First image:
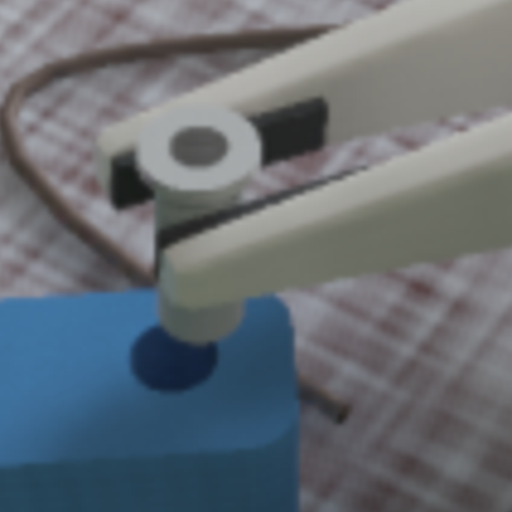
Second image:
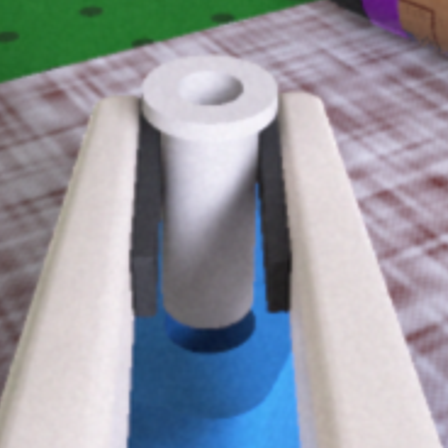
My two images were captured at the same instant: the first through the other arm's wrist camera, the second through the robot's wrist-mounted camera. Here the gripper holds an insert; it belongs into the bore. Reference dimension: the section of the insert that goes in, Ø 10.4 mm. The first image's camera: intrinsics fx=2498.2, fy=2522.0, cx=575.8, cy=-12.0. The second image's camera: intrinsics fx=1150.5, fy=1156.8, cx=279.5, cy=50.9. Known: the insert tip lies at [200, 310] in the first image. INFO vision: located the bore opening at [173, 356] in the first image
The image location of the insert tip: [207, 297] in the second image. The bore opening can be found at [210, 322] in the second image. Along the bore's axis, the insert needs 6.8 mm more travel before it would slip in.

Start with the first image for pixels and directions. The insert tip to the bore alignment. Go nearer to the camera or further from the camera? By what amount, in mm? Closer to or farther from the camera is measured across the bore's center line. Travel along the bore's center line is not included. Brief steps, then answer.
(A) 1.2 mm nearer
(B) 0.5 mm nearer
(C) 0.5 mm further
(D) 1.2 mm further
The first image: tip at [200, 310], bore at [173, 356]
The second image: tip at [207, 297], bore at [210, 322]
Let g be the gap along the axis, d the offset away from the first image's camera, and s the offset to the right in the first image
s ≈ 3.6 mm
In the first image it looks 5.2 mm out along the axis: 0.63 g + 0.78 d - 0.01 s = 5.2
In the second image it looks 2.8 mm out along the axis: 0.77 g - 0.24 d - 0.59 s = 2.8
Solving: g = 6.8 mm, d = 1.2 mm
Answer: A

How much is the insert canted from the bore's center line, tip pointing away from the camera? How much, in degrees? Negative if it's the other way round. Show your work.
Tip at [200, 310]
20 mm back along its center line: [199, 193]
If it were straight, that would be at [194, 198]
The difference has a component of 4.3 px further from the camera
At about 6.43 px/mm, that's 4.3 / 6.43 = 0.7 mm
Its upper end leans asin(0.7 / 20) = 2° that way, so its tip points nearer to the camera
Answer: -2

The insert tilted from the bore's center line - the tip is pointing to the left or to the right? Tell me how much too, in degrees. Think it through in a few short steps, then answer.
Tip at [200, 310]
20 mm back along its center line: [199, 193]
If it were straight, that would be at [194, 198]
The difference has a component of 4.5 px to the right
At about 8.71 px/mm, that's 4.5 / 8.71 = 0.5 mm
Its upper end leans asin(0.5 / 20) = 1° that way, so its tip points to the left
Answer: left, 1°

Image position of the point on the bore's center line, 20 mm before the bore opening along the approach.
[166, 247]

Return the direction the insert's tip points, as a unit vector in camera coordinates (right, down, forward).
[-0.09, 0.76, 0.65]

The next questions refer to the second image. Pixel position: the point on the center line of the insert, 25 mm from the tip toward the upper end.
[209, 109]

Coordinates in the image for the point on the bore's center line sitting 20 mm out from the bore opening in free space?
[208, 180]

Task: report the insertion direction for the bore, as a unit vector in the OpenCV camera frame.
[-0.01, 0.89, 0.45]

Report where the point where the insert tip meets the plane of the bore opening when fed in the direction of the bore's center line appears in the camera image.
[208, 343]

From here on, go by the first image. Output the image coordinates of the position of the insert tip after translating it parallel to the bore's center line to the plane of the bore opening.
[202, 346]

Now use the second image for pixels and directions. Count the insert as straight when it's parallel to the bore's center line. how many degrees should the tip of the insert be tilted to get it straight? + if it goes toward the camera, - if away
+2°

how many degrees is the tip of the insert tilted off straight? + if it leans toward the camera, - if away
-2°

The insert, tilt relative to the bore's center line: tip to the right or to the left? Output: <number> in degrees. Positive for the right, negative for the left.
-1
